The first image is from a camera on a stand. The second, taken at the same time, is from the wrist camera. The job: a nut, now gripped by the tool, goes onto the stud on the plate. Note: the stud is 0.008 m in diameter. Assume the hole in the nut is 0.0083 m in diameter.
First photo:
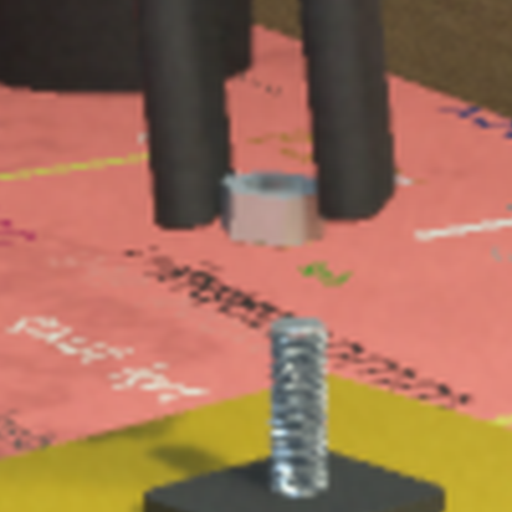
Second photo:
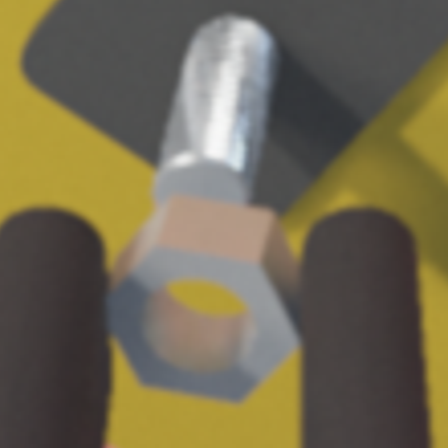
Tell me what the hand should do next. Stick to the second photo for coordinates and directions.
Tilt the nut's rear end 3 degrees right, pivoting on its leading end. Move the nut 2.4 mm left and 2.9 mm away from the camera. Then guide it straight on.

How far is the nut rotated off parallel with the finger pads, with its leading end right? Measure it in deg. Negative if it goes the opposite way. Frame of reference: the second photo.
+8
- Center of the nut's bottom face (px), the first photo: [272, 233]
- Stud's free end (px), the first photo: [297, 323]
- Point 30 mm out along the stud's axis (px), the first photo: [296, 106]
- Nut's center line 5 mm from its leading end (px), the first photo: [274, 197]
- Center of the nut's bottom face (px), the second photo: [215, 270]
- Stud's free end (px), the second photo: [200, 197]
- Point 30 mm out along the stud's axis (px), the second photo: [141, 445]
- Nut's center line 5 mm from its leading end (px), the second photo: [203, 311]
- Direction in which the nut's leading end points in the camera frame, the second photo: [0.11, -0.49, 0.87]
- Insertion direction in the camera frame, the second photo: [0.07, -0.50, 0.87]
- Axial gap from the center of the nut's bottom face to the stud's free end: 13.0 mm
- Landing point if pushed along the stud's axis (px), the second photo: [235, 174]
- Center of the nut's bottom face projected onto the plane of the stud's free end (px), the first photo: [273, 327]

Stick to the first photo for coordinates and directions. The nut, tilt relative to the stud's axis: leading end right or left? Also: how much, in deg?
3 degrees left
